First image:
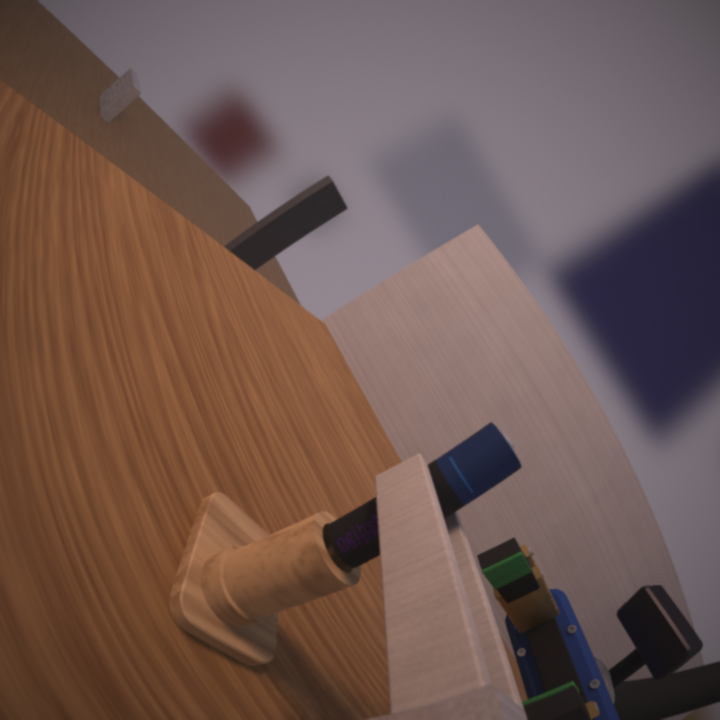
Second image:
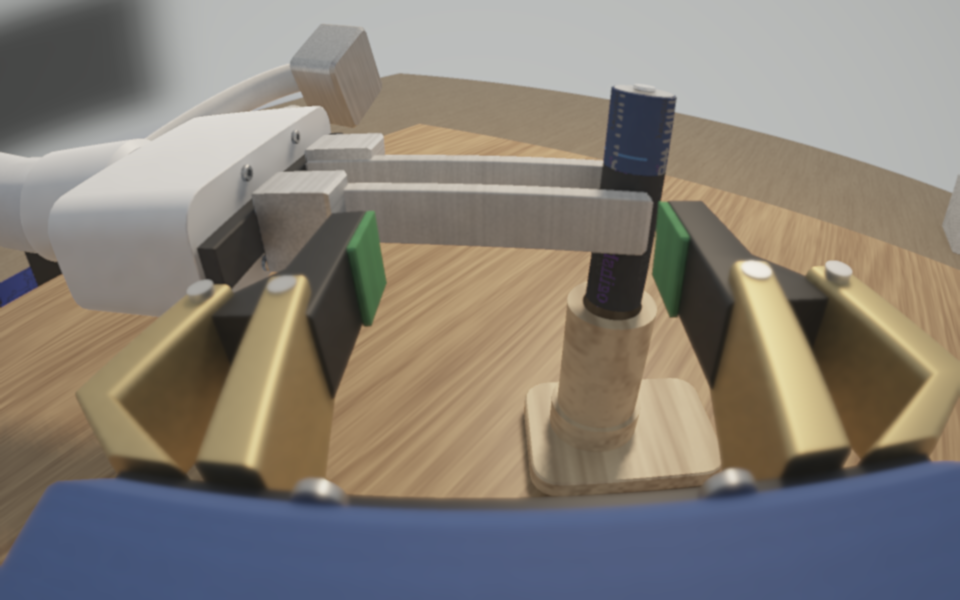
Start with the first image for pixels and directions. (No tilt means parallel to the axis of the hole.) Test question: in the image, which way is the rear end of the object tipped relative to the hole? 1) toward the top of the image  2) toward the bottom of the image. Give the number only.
1
